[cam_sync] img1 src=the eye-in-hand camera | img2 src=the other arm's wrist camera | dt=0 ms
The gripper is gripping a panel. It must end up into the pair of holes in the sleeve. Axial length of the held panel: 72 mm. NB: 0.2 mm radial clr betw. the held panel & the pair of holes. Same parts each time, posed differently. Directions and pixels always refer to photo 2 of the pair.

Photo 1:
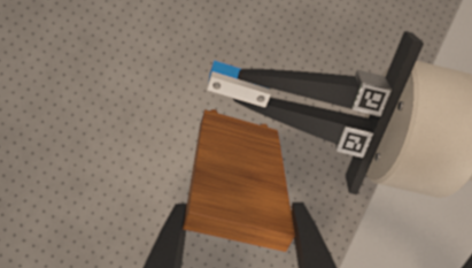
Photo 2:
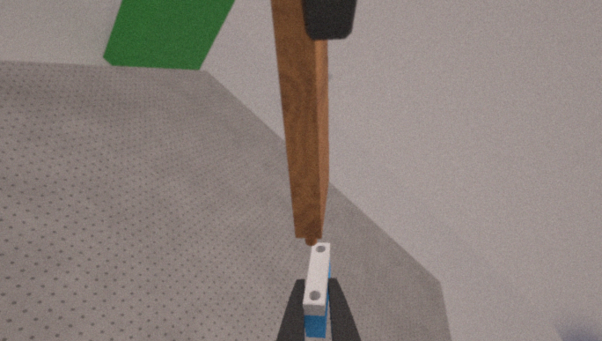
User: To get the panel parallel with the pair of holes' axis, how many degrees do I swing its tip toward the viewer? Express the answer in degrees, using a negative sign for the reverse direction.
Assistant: 0
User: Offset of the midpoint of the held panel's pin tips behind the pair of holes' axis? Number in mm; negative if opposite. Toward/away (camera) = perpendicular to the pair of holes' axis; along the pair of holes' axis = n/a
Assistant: 0.0
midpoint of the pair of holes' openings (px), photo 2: [317, 269]

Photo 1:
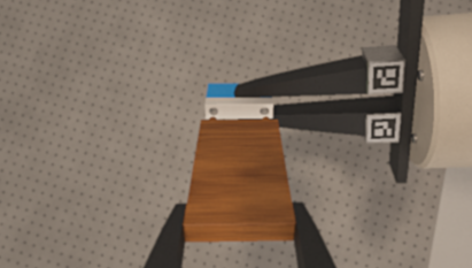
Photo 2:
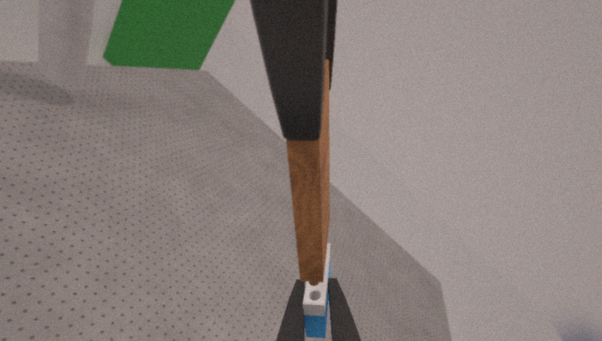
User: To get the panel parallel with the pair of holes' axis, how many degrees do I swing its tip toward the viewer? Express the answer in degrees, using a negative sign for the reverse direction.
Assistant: 0
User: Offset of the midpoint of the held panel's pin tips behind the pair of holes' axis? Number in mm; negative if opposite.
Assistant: -0.1
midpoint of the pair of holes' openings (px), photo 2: [317, 269]

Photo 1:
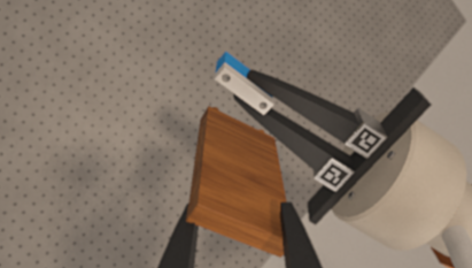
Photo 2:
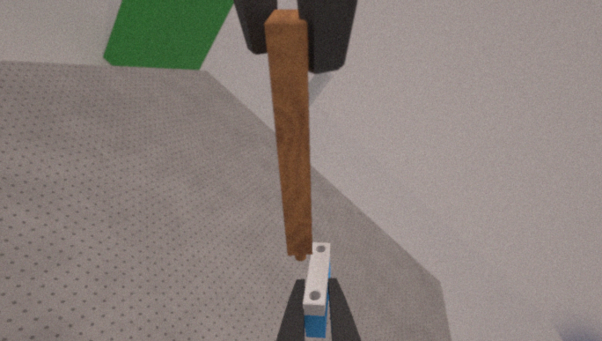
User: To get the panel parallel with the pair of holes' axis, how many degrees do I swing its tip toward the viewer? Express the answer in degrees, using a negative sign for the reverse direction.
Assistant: 0
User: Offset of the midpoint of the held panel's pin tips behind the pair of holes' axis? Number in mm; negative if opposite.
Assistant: 0.7
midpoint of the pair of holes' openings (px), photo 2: [317, 269]
